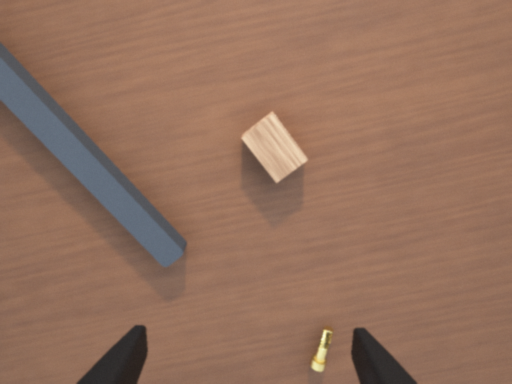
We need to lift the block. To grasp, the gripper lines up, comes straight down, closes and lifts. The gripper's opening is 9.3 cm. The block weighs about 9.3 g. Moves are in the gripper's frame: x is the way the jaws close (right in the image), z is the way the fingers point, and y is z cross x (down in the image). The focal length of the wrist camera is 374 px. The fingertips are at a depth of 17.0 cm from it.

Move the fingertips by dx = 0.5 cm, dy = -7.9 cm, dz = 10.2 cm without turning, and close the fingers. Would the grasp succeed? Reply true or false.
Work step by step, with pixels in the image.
Open fingertips: (189, 134) and (331, 136)
Their height above the table: 0.5 cm
Way in: clear.
The fingers overlap it by 1.1 cm from their tips.
Width at the pads: 3.5 cm
Once gripped, the pads press on it about 5° from head-on.
Weight: about 9.3 g
Center of mass: (274, 146), 0.7 cm horizontally from the middle of where it's gripped
The pads can hold that.
Answer: true

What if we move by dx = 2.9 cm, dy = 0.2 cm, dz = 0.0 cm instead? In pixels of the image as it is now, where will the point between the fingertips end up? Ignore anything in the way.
(313, 343)

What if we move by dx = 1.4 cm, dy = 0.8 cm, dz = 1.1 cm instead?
(278, 340)

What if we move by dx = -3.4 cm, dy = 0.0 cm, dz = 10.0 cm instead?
(203, 246)
